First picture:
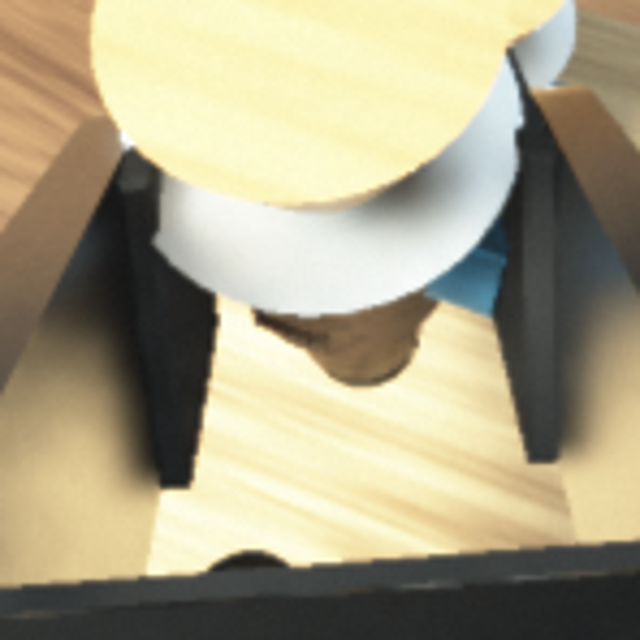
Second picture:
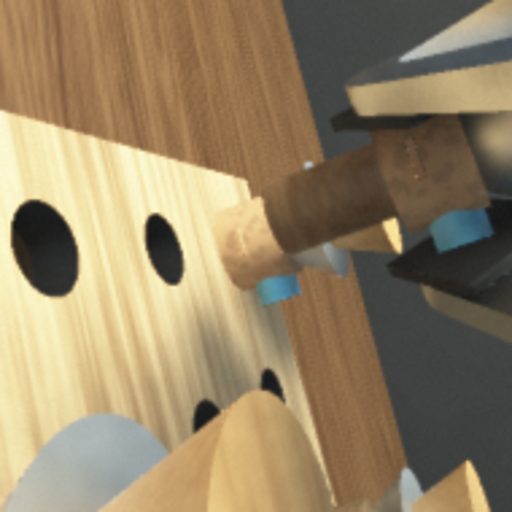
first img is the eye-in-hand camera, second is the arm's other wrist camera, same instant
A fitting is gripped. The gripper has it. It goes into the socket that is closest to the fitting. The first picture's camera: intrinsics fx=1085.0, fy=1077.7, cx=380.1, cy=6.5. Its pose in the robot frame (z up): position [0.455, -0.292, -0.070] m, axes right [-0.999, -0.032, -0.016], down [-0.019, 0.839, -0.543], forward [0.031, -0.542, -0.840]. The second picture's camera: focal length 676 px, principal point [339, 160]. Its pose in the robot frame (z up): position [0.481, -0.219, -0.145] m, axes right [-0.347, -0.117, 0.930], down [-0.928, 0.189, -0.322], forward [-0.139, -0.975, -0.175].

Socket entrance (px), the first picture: [363, 330]
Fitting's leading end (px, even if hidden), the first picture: [359, 317]
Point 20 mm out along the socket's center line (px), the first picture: [358, 275]
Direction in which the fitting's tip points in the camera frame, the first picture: [0.04, 0.55, 0.83]
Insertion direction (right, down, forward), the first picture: [0.02, 0.54, 0.84]
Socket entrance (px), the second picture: [164, 249]
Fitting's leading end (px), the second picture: [277, 219]
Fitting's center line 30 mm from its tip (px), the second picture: [450, 155]
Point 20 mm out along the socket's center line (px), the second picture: [267, 214]
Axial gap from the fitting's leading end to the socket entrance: 23.1 mm
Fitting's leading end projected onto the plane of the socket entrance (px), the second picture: [154, 261]
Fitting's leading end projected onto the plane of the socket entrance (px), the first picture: [365, 376]
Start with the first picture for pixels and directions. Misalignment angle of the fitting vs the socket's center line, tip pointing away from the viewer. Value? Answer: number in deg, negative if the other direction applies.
-1
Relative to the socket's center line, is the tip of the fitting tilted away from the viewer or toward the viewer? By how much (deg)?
Toward, 1°
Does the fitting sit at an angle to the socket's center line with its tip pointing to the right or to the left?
Right
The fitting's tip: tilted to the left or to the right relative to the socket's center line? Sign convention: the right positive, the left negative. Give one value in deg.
2
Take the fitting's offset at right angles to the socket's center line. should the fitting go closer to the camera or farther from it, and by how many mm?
farther from the camera, 5.4 mm
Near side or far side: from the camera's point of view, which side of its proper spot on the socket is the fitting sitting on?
Near side
